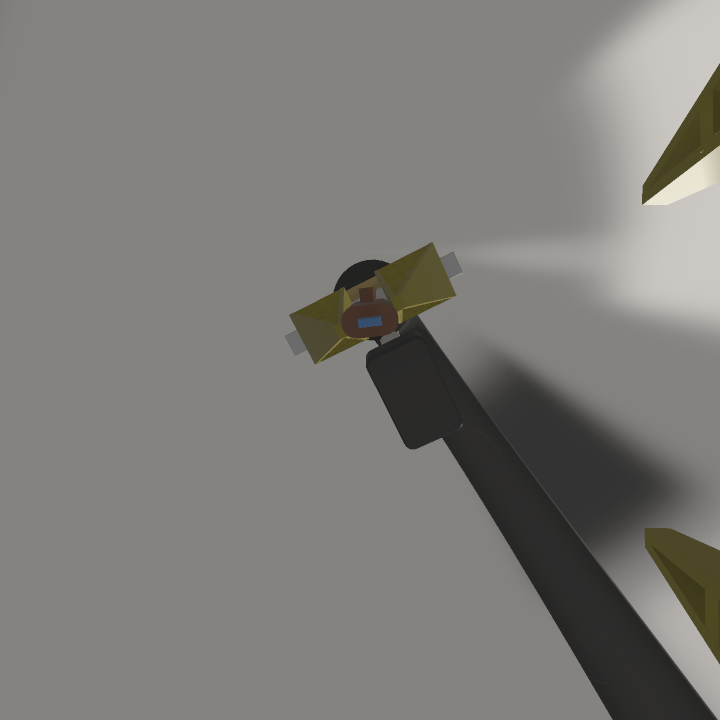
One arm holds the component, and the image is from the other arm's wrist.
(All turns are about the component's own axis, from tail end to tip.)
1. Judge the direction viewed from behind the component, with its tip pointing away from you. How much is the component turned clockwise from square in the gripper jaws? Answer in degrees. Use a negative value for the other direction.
-19.4
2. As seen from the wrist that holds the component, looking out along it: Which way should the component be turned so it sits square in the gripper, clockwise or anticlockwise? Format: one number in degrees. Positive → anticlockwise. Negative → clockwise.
-19.4
